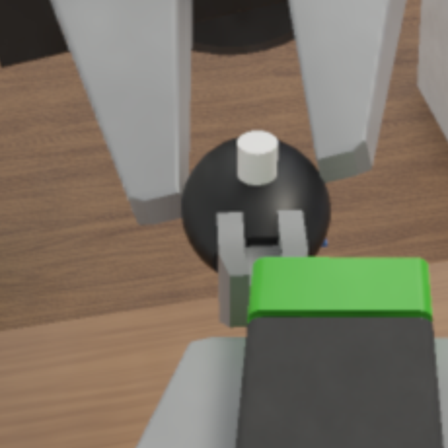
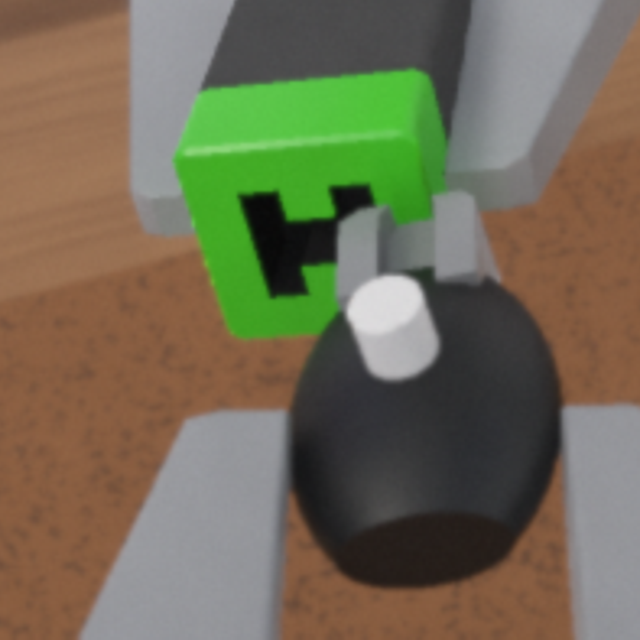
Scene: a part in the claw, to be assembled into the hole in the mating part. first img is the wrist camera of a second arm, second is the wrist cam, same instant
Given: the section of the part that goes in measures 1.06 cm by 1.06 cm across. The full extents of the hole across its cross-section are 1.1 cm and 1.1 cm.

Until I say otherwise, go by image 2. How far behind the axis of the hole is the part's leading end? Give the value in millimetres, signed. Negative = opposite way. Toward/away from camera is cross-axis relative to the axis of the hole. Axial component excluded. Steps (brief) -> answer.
Image 2: tip at (423, 237), hole at (318, 241)
Image 1: tip at (264, 300), hole at (340, 316)
Let g be the gap along the axis, d the offset away from image 2's camera, and s the offset to the right in image 2
s ≈ 8.0 mm
In image 2 it looks -2.4 mm out along the axis: 0.67 g + 0.74 d - 0.03 s = -2.4
In image 1 it looks 1.9 mm out along the axis: 0.74 g - 0.62 d - 0.26 s = 1.9
Solving: g = 1.7 mm, d = -4.4 mm
Final answer: -4.4

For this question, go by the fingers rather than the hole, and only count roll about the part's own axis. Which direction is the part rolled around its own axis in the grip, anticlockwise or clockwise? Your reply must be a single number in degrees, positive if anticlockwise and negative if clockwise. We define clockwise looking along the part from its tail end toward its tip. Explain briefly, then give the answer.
Across its tip, its midline runs from (373, 247) to (473, 227)
Square in the fingers, that would run from (371, 237) to (474, 236)
So it's rolled about 14° anticlockwise
Final answer: 14

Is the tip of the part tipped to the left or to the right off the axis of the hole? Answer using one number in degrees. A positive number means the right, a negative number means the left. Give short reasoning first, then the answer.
Tip at (423, 237)
20 mm back along its center line: (424, 438)
If it were straight, that would be at (385, 427)
The difference has a component of 40.2 px to the right
At about 14.34 px/mm, that's 40.2 / 14.34 = 2.8 mm
Its tail end leans asin(2.8 / 20) = 8° that way, so its tip points to the left
Final answer: -8

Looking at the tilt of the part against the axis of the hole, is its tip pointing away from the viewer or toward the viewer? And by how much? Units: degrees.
toward, 1 degree
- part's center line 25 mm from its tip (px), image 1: (253, 175)
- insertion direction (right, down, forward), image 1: [0.01, 0.53, -0.85]
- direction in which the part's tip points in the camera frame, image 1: [0.13, 0.46, -0.88]
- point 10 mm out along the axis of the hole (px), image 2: (295, 329)
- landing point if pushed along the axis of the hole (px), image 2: (426, 223)
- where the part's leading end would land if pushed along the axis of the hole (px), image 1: (263, 310)

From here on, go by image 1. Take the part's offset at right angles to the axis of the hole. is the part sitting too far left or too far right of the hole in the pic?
too far left

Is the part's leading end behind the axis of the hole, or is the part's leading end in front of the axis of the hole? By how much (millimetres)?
in front, 0.6 mm
